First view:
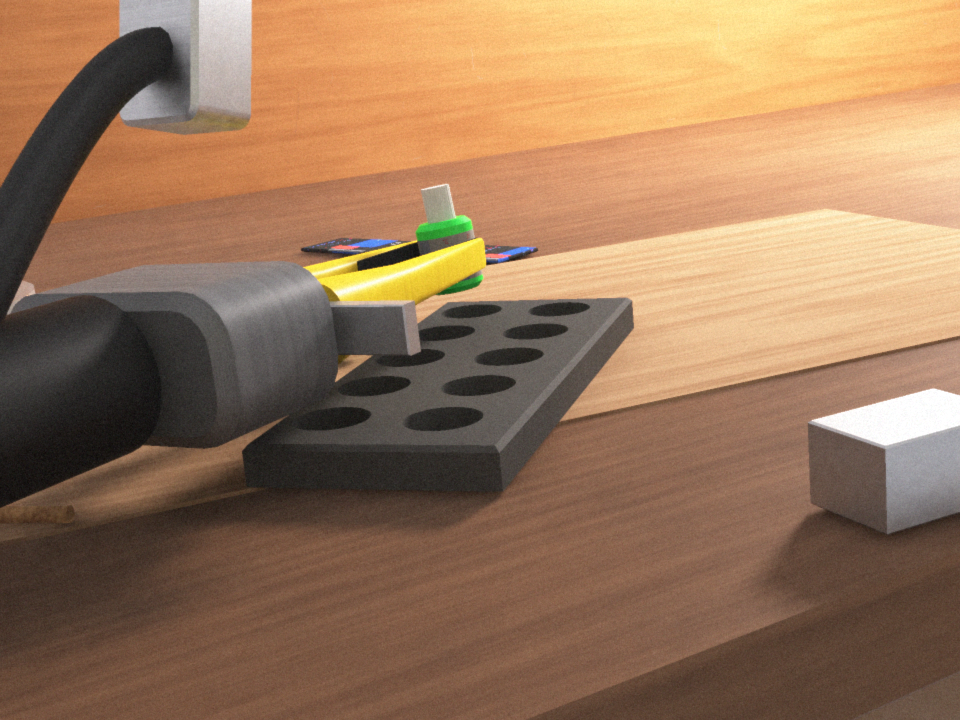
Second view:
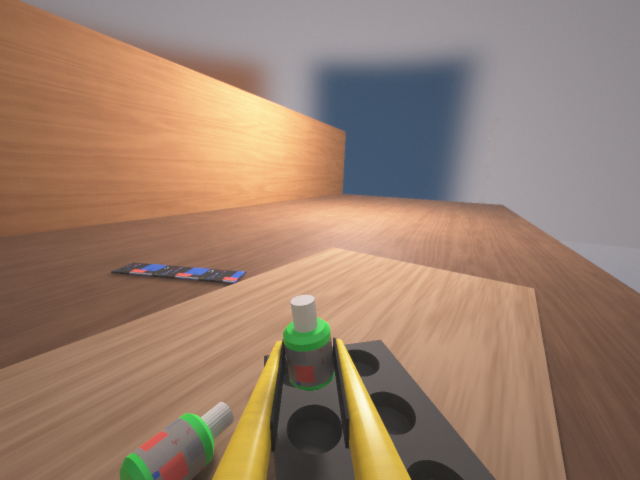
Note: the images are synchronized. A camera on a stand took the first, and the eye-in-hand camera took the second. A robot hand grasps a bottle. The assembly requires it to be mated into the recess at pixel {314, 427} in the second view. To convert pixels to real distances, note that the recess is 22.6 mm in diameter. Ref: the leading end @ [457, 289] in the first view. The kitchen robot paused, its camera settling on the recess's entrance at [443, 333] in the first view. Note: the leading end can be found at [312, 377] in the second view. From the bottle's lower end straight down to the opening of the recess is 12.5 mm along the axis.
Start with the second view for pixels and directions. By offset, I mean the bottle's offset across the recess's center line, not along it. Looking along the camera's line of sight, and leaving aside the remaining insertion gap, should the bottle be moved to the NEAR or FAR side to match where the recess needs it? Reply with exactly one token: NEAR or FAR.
NEAR

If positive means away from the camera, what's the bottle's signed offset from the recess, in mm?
+13.4 mm

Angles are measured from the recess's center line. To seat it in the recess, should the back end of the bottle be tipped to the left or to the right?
right

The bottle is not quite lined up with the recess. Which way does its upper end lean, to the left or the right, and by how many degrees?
To the left, 8°

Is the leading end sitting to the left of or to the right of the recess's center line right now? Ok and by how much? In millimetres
Left, 1.6 mm

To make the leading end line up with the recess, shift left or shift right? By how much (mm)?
Right, 1.6 mm
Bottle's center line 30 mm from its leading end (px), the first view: [438, 207]
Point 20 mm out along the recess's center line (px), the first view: [437, 276]
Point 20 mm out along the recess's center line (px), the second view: [316, 385]
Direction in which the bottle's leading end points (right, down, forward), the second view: [0.11, 0.97, 0.23]
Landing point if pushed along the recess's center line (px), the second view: [311, 400]
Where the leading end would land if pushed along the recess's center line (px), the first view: [460, 323]
